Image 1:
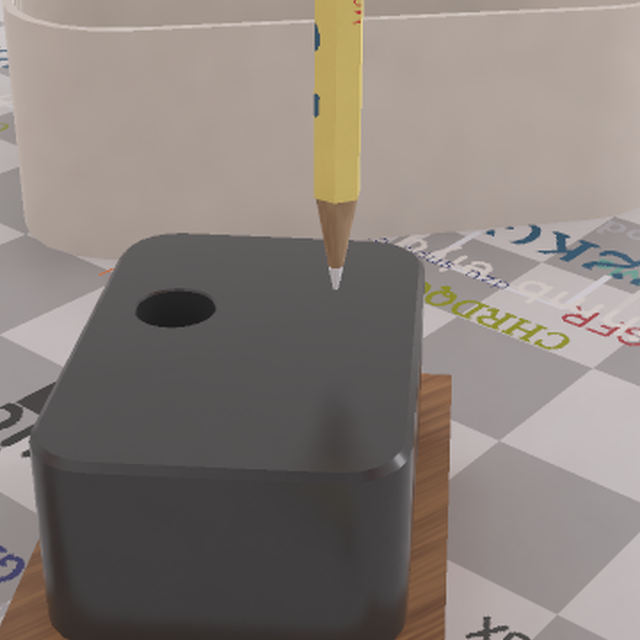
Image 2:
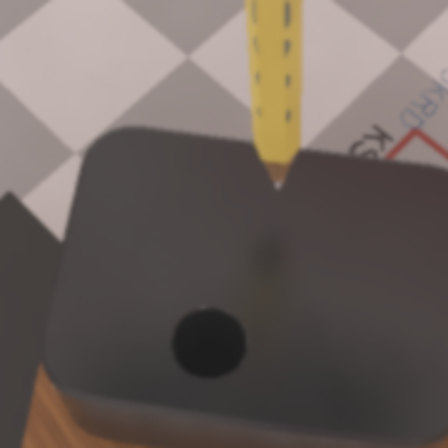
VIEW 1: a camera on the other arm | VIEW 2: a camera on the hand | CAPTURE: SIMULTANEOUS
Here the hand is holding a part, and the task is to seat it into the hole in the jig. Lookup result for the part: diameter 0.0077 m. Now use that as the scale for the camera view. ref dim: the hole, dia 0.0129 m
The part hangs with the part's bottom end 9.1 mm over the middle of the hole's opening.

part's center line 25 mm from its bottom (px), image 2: (276, 115)
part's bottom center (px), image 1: (335, 288)

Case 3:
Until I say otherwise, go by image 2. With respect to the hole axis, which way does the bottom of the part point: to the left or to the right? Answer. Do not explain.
right

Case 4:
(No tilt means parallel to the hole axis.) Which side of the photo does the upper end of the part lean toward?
The left.
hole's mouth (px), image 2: (209, 342)

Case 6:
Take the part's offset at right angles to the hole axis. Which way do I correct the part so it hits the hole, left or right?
left

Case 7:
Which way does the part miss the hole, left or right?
right

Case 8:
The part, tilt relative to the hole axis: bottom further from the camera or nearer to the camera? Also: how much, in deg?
nearer, 0.5 degrees
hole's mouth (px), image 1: (175, 307)
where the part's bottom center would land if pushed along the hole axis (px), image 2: (276, 207)
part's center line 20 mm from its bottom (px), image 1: (337, 168)
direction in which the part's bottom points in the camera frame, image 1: [-0.04, 0.92, 0.40]
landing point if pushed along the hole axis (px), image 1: (335, 339)

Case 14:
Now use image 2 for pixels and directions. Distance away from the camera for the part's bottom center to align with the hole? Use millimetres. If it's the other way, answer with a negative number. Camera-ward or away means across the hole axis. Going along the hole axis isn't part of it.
-25.7

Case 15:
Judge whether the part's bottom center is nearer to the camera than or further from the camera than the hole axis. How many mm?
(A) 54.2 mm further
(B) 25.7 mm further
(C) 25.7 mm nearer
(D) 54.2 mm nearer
B
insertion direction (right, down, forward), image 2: [-0.05, 0.58, 0.81]
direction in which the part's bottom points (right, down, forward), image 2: [-0.01, 0.59, 0.81]
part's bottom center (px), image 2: (278, 186)
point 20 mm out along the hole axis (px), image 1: (169, 196)

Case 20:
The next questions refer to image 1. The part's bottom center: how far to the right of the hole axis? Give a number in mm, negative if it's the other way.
25.4

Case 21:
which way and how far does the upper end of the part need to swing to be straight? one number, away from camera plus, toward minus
-2.6°
